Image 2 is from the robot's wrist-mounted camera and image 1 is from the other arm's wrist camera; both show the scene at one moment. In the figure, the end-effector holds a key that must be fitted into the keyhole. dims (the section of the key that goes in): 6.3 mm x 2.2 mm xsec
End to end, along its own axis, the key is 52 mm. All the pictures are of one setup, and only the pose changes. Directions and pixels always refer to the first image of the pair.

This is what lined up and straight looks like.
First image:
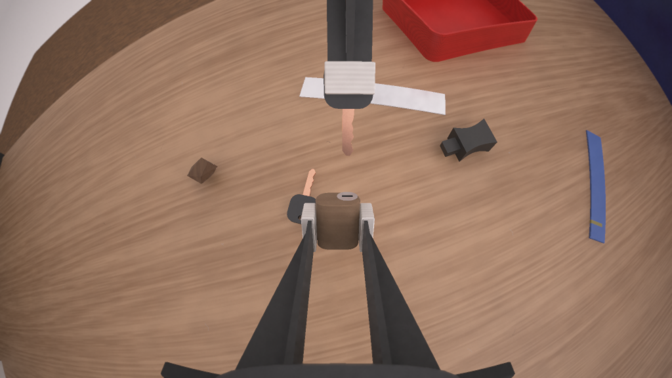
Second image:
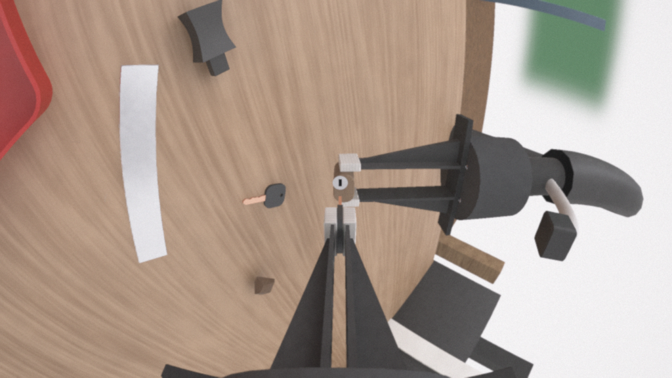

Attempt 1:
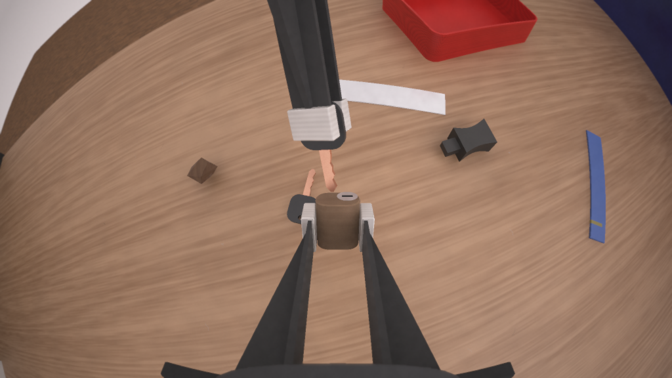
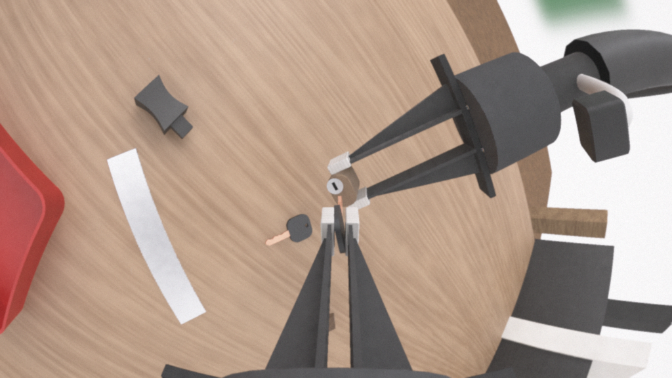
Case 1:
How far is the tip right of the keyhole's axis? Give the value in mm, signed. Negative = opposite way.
-8.5
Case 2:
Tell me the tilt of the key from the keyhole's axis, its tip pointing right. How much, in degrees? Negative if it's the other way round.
9
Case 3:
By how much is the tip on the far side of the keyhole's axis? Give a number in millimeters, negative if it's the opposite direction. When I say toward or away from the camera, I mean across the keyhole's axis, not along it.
-0.7
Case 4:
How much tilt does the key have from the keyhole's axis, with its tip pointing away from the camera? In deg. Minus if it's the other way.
4
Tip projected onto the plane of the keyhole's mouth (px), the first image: (332, 196)

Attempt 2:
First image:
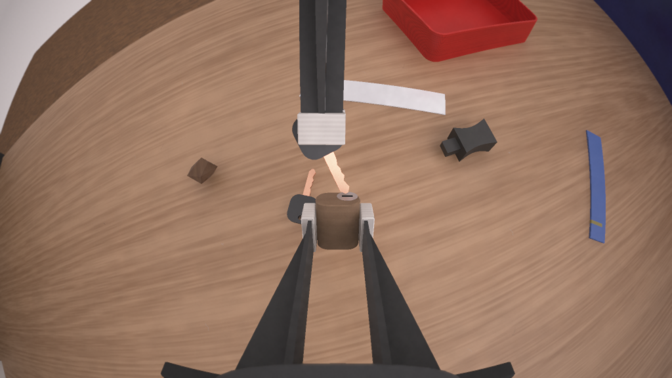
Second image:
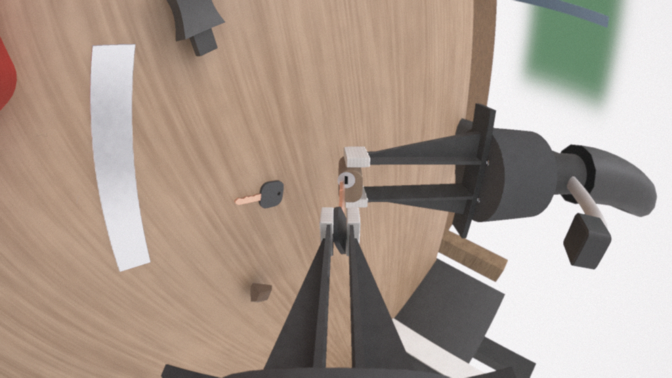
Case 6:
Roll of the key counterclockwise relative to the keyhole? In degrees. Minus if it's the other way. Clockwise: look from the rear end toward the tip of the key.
15
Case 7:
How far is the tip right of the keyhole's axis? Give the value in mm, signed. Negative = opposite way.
-0.6
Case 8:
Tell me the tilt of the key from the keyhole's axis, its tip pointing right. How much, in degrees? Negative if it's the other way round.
24
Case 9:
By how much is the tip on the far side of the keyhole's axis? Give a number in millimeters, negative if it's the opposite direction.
2.8
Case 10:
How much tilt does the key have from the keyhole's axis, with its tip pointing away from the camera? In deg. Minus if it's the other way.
0
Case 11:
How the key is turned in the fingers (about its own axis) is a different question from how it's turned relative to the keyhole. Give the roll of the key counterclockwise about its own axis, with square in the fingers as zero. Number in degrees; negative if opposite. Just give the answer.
15
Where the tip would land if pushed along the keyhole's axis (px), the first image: (346, 194)

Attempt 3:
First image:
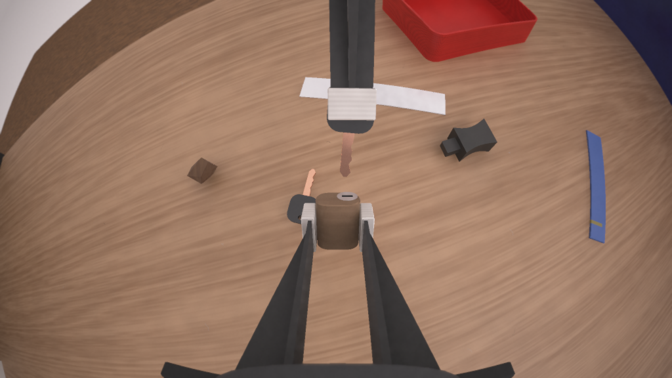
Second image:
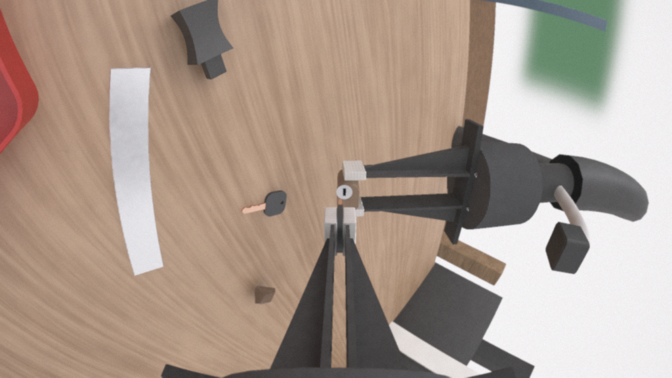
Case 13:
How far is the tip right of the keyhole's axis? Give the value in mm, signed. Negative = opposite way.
-1.6
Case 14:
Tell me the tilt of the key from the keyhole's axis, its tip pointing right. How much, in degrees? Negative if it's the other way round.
-5
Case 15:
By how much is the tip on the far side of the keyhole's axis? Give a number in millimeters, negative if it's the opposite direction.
3.0
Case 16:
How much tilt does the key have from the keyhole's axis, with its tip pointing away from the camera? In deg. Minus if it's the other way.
0
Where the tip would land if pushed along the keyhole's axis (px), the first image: (344, 193)
